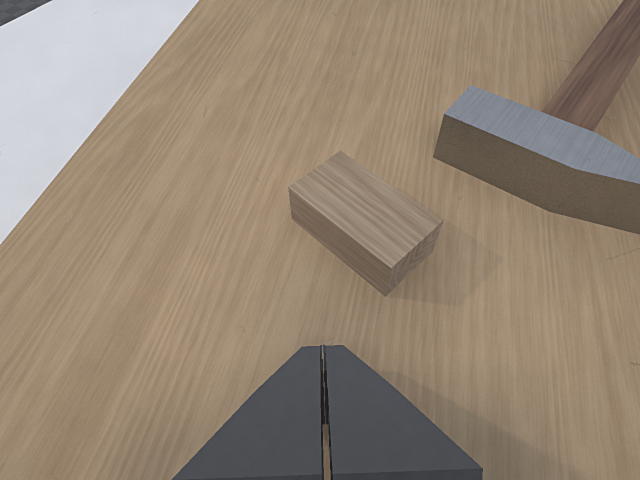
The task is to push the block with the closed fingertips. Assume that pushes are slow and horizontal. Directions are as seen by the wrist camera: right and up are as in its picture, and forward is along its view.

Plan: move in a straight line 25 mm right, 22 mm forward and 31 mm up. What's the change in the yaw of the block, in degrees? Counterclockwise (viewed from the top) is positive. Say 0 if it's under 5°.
28

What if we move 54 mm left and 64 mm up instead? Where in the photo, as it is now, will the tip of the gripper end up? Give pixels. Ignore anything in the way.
(137, 148)

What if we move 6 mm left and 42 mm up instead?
(301, 226)

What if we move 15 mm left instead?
(273, 369)
